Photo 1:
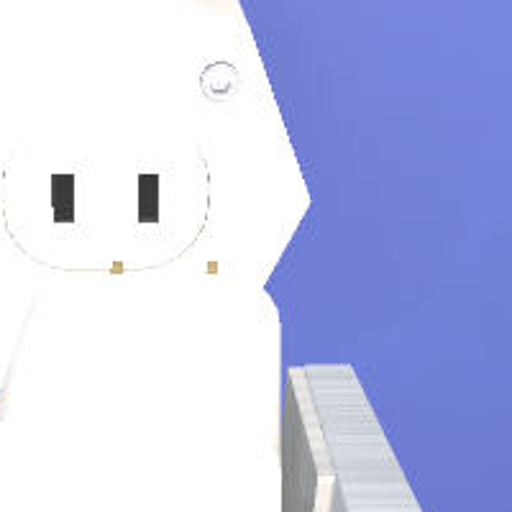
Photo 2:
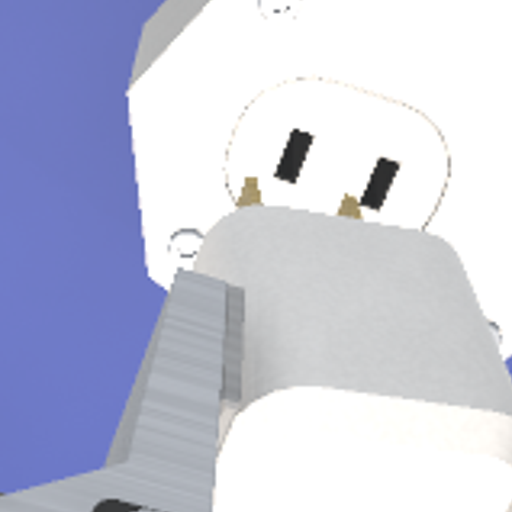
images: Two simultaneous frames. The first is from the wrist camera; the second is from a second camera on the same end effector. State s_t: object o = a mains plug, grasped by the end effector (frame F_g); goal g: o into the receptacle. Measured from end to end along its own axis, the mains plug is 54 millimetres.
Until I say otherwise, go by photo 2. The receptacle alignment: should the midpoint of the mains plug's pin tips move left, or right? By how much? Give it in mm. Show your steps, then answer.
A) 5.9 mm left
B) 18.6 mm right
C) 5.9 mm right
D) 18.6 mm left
Tip at (293, 205), receptacle at (337, 170)
Gap along the axis ≈ 20.0 mm
Pushed straight in, it lands at (292, 136)
Its miss has a component of 43.0 px left
Scale that way ≈ 7.28 px/mm
Offset = 43.0 / 7.28 = 5.9 mm
So: C
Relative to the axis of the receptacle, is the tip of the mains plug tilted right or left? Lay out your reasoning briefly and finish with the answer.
Tip at (293, 205)
50 mm back along its center line: (366, 488)
If it were straight, that would be at (298, 461)
The difference has a component of 66.8 px right
At about 10.75 px/mm, that's 66.8 / 10.75 = 6.2 mm
Its back end leans asin(6.2 / 50) = 7° that way, so its tip points left
So: Left
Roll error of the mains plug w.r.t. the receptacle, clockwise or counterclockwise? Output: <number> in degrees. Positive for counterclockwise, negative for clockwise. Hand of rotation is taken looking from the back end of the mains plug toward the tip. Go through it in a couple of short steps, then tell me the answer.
Across its tip, its midline runs from (238, 195) to (347, 215)
Matched to the receptacle, that would run from (239, 192) to (346, 218)
So it's rolled about 4° counterclockwise
So: 4
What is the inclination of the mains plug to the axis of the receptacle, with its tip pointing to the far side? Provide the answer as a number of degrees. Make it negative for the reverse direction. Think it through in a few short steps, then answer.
If it were straight, the mains plug would be seen about 28° from end-on
It's seen about 33° from end-on
Its back end leans 33 - 28 = 5° to the far side, so its tip points to the near side
So: -5
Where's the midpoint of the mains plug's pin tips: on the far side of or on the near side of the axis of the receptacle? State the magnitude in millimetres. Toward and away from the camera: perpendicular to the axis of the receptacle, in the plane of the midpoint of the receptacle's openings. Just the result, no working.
Near side, 5.6 mm
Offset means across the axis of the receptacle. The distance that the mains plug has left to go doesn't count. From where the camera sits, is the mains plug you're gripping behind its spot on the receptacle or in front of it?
In front
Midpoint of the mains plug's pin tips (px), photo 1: (165, 280)
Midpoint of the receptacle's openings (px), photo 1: (105, 198)
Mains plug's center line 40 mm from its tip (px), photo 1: (137, 450)
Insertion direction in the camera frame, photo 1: [0.01, -0.53, 0.85]
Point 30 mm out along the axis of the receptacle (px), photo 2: (346, 283)
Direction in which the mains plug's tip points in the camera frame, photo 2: [-0.12, -0.58, 0.80]
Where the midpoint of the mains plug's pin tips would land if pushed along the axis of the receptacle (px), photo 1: (156, 214)
